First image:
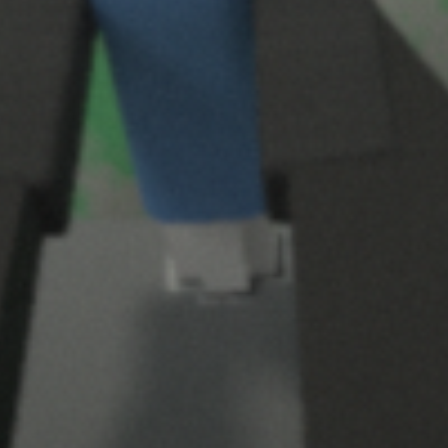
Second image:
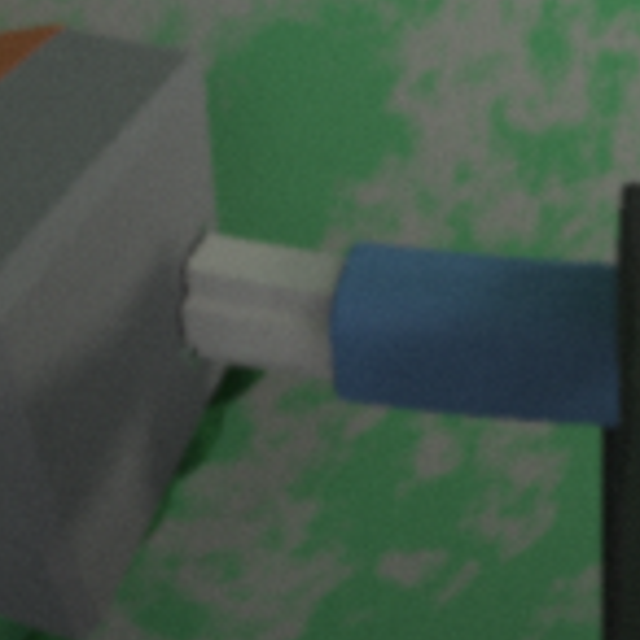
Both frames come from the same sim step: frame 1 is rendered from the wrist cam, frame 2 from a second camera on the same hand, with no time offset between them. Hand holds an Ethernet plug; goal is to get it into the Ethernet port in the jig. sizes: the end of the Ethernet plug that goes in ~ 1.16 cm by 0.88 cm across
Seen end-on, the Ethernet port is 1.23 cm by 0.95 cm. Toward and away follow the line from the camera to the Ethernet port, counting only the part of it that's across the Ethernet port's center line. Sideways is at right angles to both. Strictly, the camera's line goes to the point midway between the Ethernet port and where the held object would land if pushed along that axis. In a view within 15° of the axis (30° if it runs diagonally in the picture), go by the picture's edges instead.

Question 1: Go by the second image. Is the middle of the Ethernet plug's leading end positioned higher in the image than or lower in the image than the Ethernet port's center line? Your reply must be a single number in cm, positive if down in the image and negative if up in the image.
-0.02
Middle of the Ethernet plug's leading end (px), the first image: x=227, y=257
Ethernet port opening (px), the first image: x=229, y=258
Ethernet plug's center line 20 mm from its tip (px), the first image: x=206, y=149
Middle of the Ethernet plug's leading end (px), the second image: x=199, y=294
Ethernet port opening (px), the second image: x=198, y=296
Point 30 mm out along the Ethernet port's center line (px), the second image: x=498, y=339
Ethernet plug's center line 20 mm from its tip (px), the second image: x=396, y=327
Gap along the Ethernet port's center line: 0.01 cm
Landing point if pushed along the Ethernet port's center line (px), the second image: x=198, y=294
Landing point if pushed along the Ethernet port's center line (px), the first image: x=227, y=258
